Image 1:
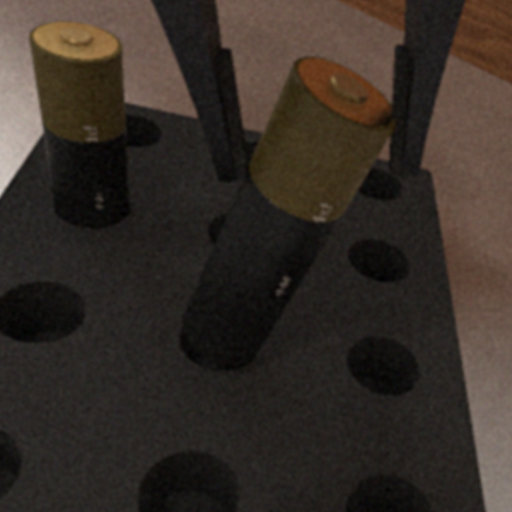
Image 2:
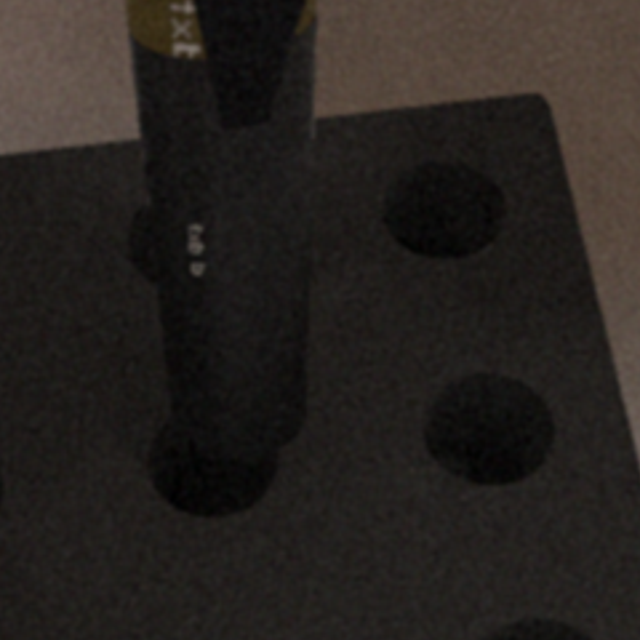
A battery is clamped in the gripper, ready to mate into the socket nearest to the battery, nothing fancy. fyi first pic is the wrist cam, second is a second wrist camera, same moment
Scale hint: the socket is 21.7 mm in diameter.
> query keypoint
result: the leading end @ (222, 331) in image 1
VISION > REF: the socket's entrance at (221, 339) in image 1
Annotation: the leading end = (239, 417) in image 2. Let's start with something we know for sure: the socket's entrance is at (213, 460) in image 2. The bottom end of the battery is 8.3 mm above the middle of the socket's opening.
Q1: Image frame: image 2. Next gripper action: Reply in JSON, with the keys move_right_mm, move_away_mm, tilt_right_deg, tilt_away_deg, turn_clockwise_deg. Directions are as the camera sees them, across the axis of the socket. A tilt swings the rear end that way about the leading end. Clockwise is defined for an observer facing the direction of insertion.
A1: {"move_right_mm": -4.3, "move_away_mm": -0.9, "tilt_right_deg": 2, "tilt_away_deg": -14, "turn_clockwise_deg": 0}
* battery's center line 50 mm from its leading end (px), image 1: (302, 178)
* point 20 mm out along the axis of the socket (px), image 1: (227, 286)
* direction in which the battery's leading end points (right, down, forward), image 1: [-0.47, 0.60, 0.65]
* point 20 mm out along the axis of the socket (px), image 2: (208, 363)
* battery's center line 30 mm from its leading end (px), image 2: (229, 200)
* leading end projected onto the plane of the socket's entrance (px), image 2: (239, 454)
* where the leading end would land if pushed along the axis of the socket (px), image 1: (220, 352)
